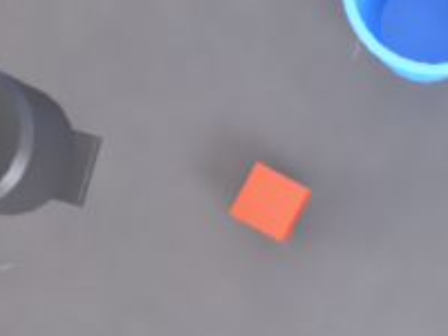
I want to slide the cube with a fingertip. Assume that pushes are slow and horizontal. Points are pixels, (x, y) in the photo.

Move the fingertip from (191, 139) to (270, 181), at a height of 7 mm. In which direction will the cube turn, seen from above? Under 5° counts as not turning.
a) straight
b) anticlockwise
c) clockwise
c
